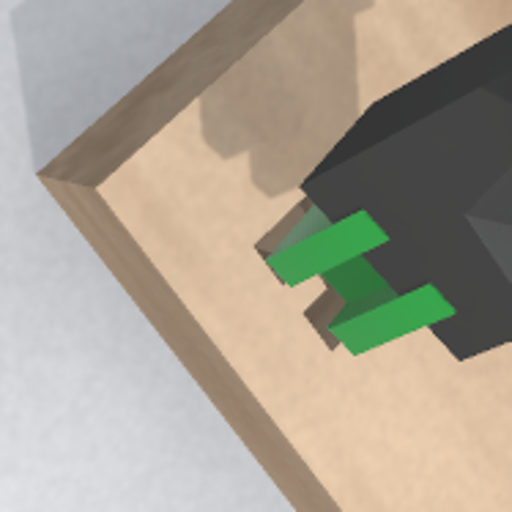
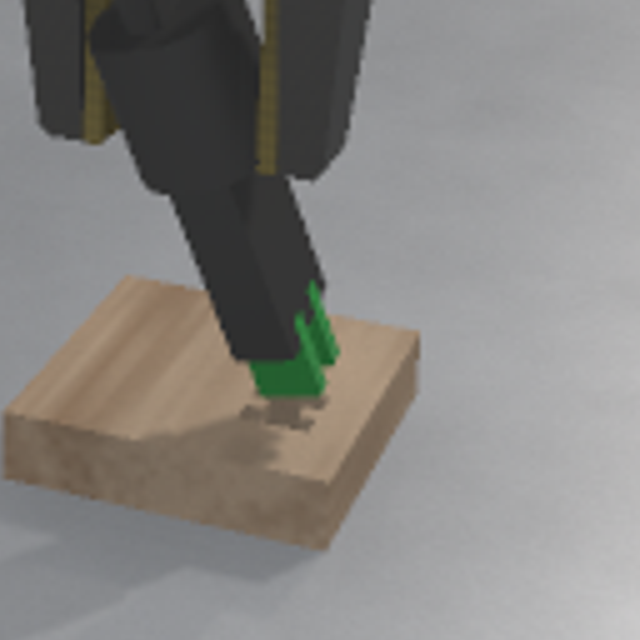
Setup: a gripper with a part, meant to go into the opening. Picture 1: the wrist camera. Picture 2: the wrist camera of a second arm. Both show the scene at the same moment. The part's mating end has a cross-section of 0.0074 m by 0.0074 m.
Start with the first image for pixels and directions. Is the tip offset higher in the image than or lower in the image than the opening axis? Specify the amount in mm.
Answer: 0.8 mm lower
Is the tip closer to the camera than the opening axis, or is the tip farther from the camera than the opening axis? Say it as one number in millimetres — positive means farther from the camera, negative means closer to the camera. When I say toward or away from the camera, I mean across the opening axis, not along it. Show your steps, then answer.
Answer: The first image: tip at (343, 265), opening at (342, 250)
The second image: tip at (301, 376), opening at (283, 407)
Let g be the gap along the axis, d the offset away from the first image's camera, and s the offset downward in the first image
s ≈ 0.8 mm
In the first image it looks 0.3 mm out along the axis: 0.51 g + 0.86 d - 0.01 s = 0.3
In the second image it looks 3.5 mm out along the axis: 0.87 g + 0.46 d + 0.16 s = 3.5
Solving: g = 5.4 mm, d = -2.8 mm
Answer: -2.8
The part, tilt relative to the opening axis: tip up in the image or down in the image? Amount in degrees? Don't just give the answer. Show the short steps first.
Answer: Tip at (343, 265)
10 mm back along its center line: (441, 218)
If it were straight, that would be at (438, 288)
The difference has a component of 68.9 px up in the image
At about 19.18 px/mm, that's 68.9 / 19.18 = 3.6 mm
Its tail end leans asin(3.6 / 10) = 21° that way, so its tip points down in the image
Answer: 21° down
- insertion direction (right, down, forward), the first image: [-0.56, 0.00, 0.83]
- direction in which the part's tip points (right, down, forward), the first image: [-0.57, 0.36, 0.74]
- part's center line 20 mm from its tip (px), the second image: (247, 232)
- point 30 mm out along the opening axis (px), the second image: (295, 163)
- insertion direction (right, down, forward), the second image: [-0.02, 0.93, 0.36]
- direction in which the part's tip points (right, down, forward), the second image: [0.32, 0.83, 0.46]
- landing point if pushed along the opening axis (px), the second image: (298, 419)
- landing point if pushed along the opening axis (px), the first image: (297, 254)
